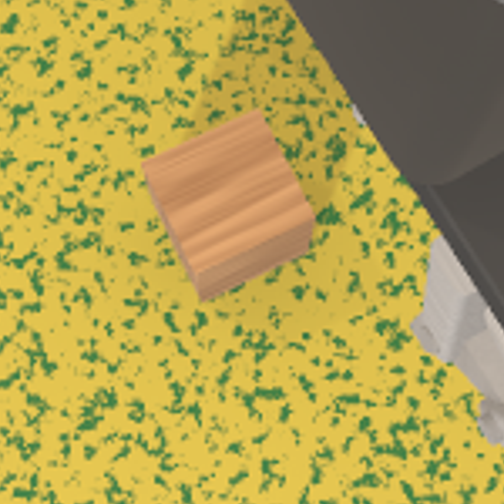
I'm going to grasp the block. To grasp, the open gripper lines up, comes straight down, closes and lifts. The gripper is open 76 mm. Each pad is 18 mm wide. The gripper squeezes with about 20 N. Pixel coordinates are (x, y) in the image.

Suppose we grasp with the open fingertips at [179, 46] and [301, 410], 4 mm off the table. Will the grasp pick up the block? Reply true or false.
true
